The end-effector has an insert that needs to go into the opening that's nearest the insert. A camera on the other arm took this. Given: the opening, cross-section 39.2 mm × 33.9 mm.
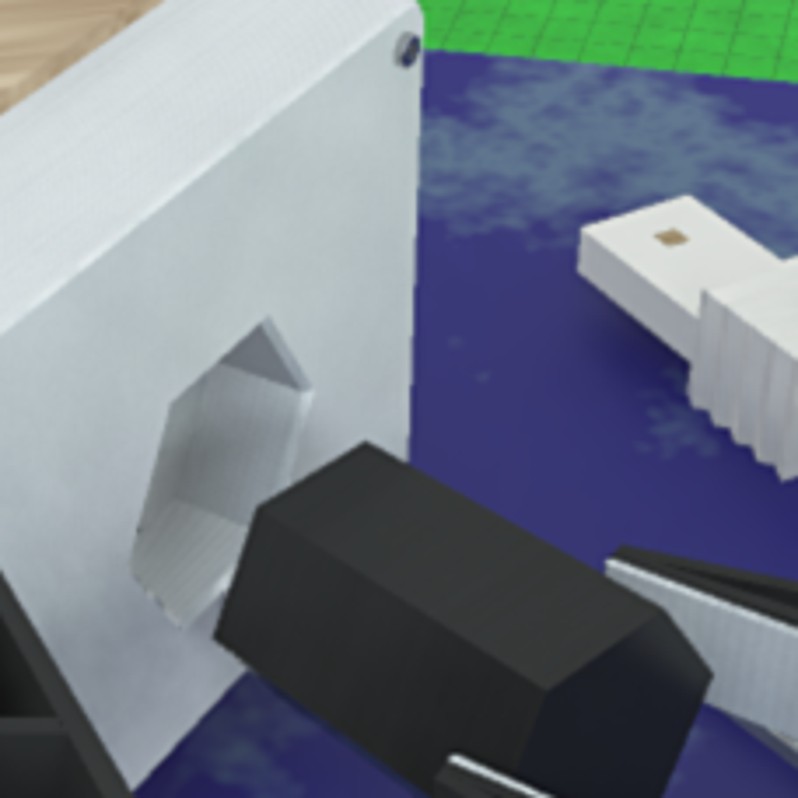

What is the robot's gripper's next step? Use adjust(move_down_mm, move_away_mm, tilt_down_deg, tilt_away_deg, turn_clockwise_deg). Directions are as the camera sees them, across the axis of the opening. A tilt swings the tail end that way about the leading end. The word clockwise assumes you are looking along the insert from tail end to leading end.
adjust(-6.1, 0.1, -8, 13, 1)
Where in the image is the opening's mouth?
(224, 476)
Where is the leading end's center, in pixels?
(320, 570)
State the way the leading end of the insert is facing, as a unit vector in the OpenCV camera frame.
[-0.54, -0.38, 0.75]
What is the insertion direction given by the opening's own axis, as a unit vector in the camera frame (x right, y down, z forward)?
[-0.75, -0.31, 0.59]
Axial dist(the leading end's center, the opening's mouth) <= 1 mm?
no
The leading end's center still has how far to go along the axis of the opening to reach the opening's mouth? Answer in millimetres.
16.0 mm
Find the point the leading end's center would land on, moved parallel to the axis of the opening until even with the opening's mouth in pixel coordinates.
(205, 522)
